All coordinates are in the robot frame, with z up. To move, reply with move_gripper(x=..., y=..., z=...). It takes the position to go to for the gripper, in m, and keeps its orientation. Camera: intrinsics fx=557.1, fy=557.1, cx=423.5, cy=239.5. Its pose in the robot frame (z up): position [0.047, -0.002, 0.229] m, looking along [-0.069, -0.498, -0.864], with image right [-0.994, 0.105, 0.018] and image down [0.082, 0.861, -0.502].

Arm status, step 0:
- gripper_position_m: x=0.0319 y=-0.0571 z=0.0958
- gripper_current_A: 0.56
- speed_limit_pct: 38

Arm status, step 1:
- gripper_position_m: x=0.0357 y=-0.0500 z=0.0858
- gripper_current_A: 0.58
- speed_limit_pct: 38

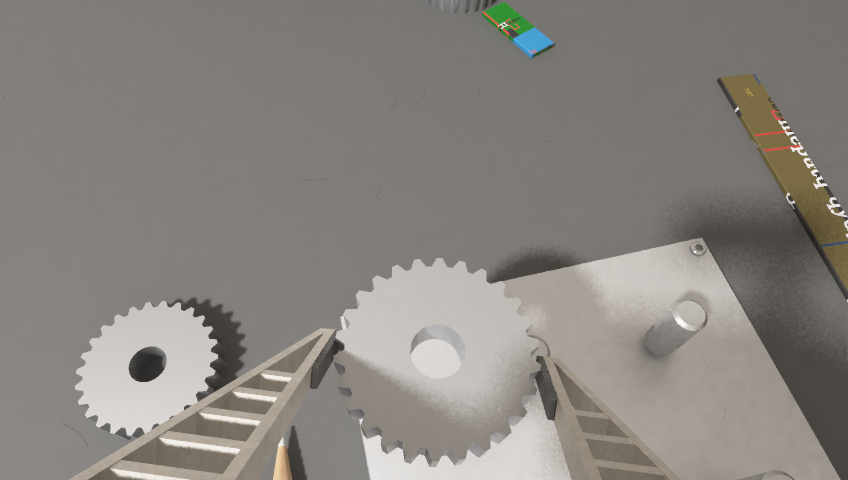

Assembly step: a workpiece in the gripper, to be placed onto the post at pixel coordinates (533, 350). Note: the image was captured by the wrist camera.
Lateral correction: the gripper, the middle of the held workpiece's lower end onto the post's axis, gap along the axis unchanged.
move_gripper(x=-0.0003, y=-0.0618, z=0.0858)
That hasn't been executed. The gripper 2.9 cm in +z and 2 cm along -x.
move_gripper(x=0.0157, y=-0.0500, z=0.1148)
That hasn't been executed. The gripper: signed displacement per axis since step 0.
x=0.0038 y=0.0071 z=-0.0100
